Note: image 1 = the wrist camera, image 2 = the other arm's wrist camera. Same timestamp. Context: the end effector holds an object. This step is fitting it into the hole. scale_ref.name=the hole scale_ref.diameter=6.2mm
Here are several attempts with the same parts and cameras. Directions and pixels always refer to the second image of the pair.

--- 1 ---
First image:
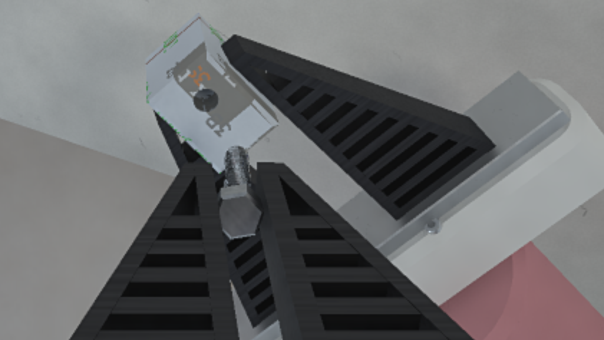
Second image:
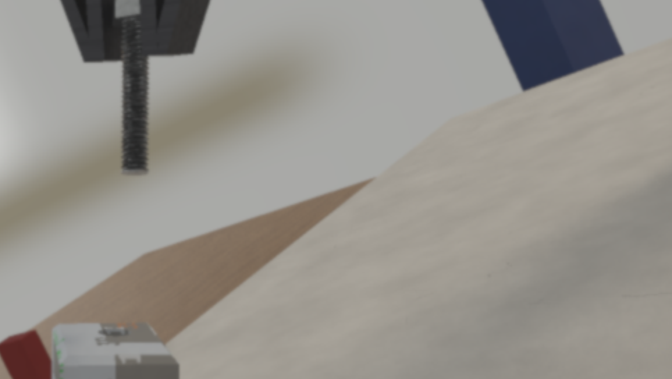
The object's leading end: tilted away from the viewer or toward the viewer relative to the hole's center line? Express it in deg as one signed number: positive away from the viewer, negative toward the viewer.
-11

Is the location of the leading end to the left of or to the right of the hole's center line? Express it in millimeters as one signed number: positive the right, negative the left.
3.5
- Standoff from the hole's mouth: 29.2 mm

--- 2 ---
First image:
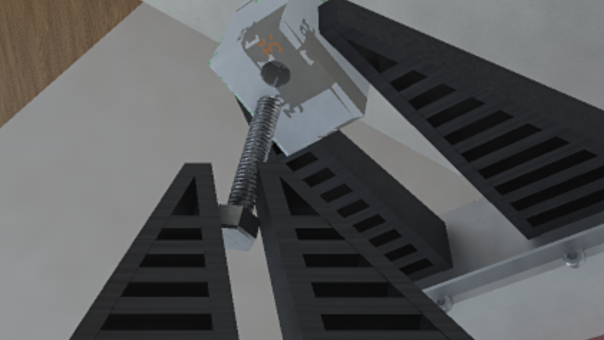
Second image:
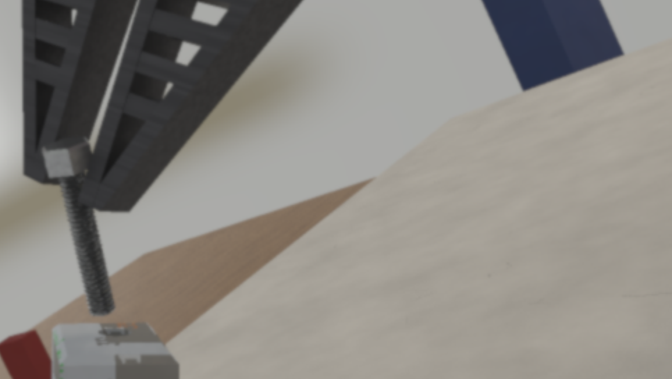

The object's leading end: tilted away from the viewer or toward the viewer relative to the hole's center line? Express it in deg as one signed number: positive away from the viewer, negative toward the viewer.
15

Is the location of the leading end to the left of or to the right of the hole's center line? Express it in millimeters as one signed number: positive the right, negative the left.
-2.2
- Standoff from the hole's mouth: 4.7 mm

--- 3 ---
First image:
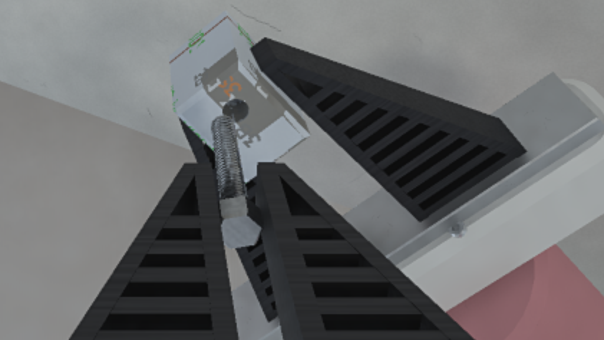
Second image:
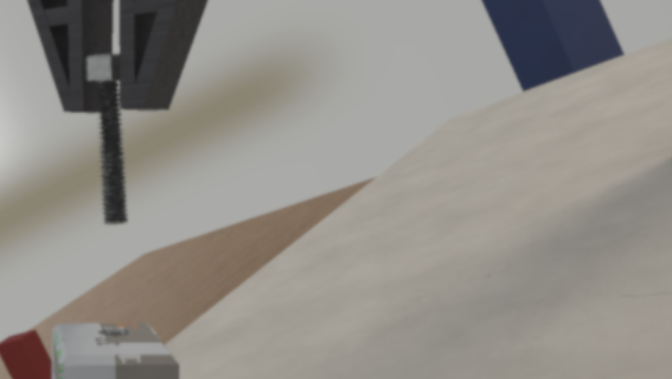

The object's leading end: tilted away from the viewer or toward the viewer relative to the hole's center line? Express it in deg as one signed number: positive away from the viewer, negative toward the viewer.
5

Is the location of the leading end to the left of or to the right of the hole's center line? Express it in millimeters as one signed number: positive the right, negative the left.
0.1
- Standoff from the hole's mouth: 19.4 mm

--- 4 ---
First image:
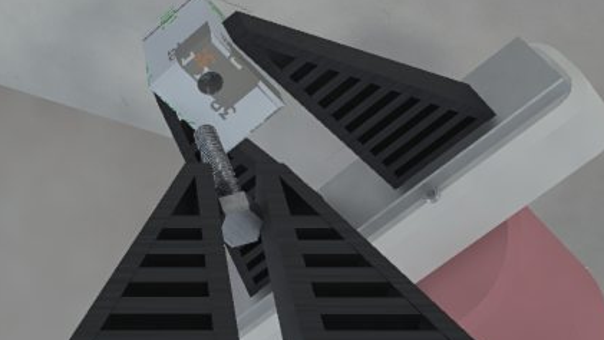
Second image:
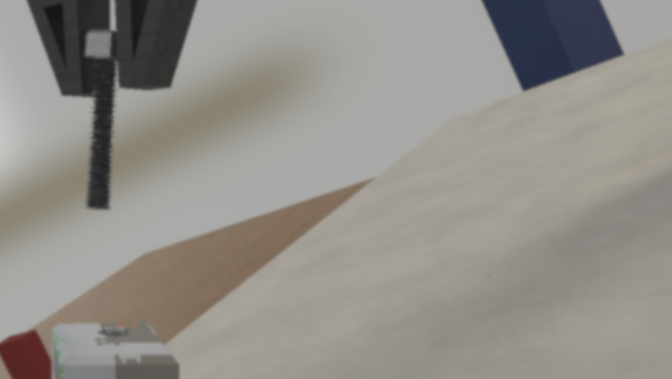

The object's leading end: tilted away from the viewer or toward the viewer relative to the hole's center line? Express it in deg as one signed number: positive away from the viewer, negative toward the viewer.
3

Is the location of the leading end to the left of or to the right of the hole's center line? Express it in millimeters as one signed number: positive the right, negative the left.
-3.2
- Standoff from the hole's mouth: 22.7 mm

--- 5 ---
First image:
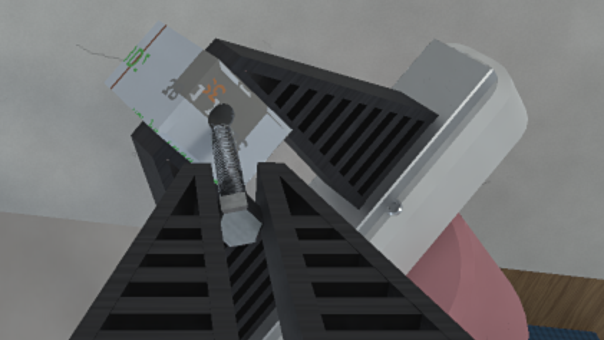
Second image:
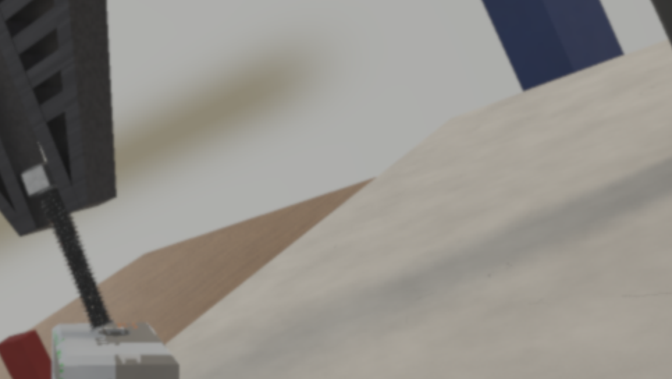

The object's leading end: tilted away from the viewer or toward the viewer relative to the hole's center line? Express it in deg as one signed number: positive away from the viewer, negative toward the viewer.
-9

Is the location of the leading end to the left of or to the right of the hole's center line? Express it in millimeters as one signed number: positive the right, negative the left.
-2.2
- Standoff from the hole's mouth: 1.4 mm

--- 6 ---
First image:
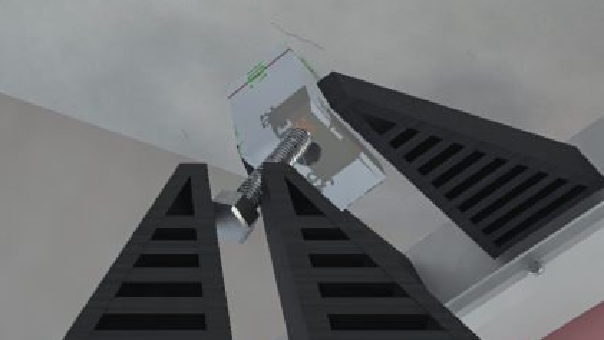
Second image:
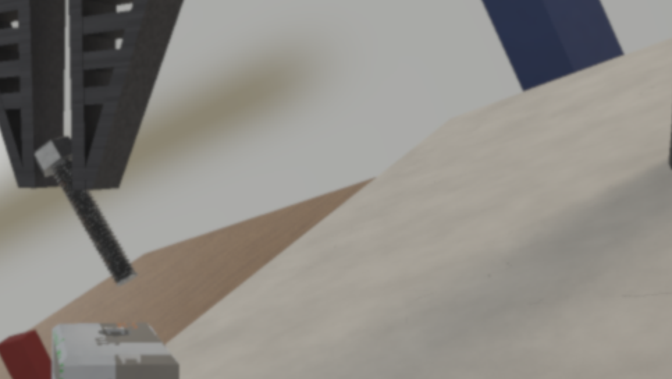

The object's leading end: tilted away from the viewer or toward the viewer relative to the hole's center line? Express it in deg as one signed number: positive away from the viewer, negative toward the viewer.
-18

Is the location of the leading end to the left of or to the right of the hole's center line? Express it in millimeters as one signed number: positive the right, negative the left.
2.4
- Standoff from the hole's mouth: 8.1 mm
